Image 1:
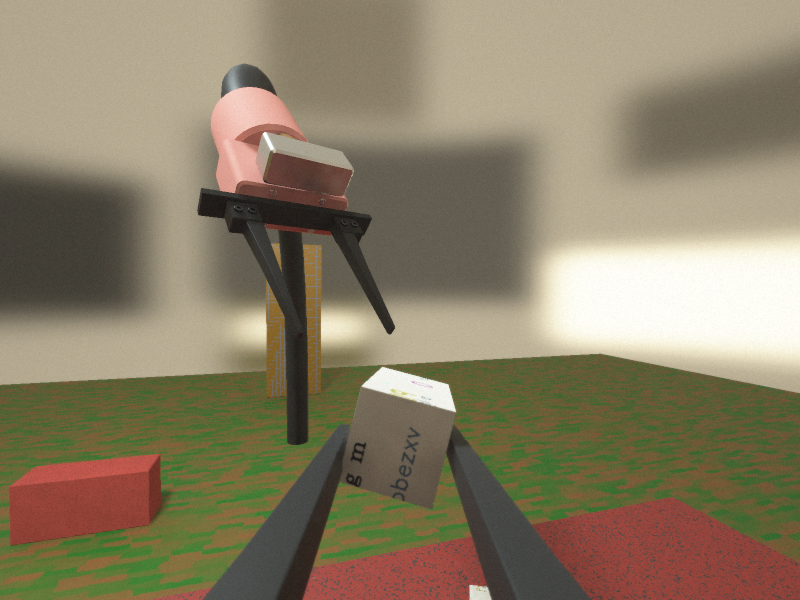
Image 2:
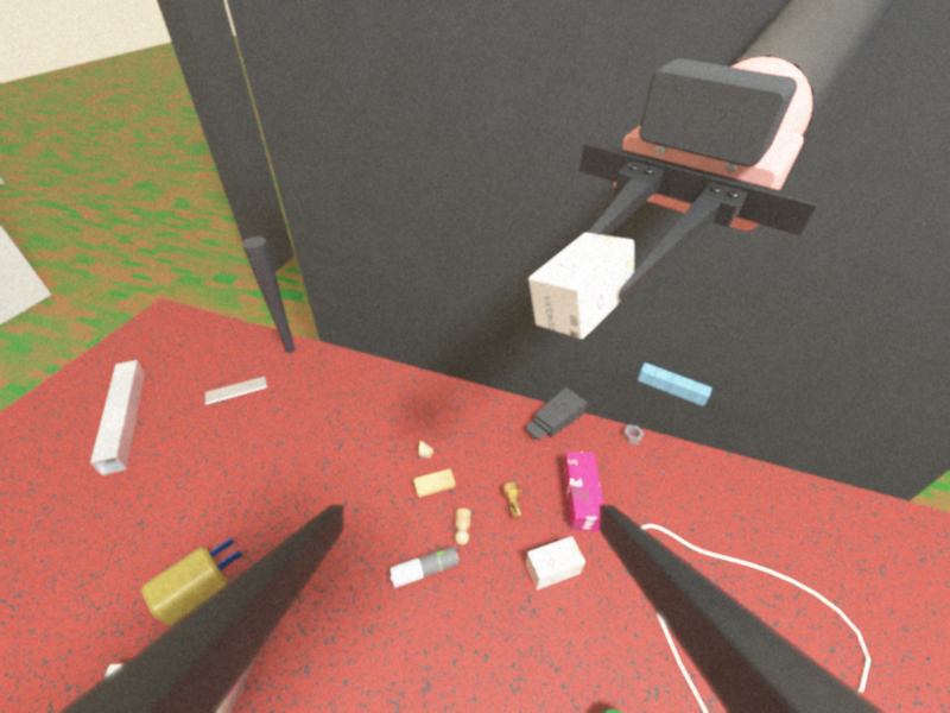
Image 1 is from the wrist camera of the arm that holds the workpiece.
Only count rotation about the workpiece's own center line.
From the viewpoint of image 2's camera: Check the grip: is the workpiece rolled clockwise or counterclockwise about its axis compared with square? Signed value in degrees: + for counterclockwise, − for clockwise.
+14

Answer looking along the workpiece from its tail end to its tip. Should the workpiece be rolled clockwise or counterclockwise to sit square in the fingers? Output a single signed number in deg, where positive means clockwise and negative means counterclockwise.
-14

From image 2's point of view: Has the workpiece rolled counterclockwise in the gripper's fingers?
yes
